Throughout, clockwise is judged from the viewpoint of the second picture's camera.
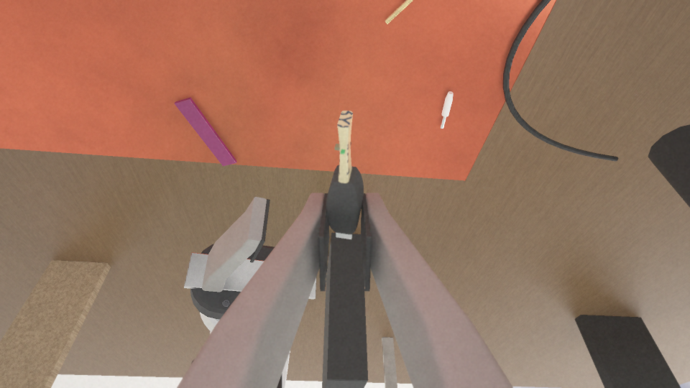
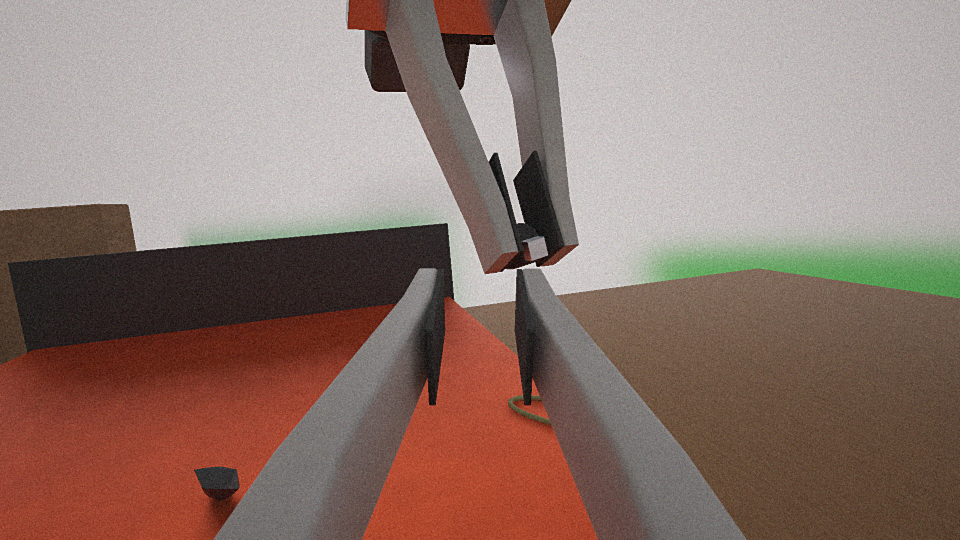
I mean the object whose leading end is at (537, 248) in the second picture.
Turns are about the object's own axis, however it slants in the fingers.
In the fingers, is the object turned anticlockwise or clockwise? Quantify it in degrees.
anticlockwise, 10°
